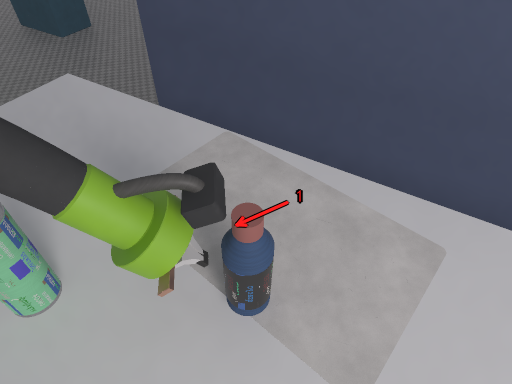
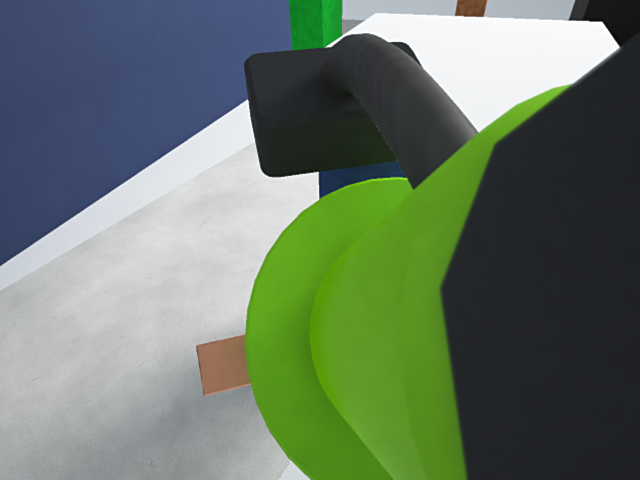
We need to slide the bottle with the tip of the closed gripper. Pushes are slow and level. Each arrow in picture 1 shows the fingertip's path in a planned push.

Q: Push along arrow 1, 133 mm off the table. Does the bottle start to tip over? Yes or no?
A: Yes
